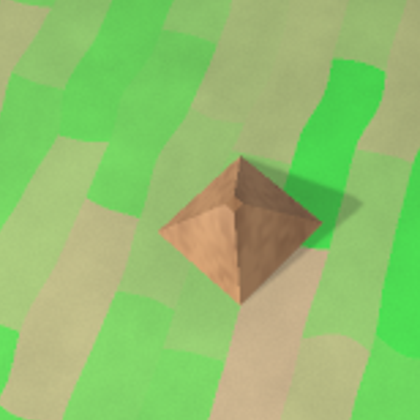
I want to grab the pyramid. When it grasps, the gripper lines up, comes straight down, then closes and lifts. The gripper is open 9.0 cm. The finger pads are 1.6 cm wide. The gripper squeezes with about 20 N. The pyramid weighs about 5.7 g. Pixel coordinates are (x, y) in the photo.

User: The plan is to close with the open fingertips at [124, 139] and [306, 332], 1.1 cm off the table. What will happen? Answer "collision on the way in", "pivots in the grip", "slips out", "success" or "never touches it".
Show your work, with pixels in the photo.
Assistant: Way in: clear.
The fingers overlap it by 0.7 cm from their tips.
They meet a corner or a slope.
That's too steep for friction to hold.
Answer: slips out
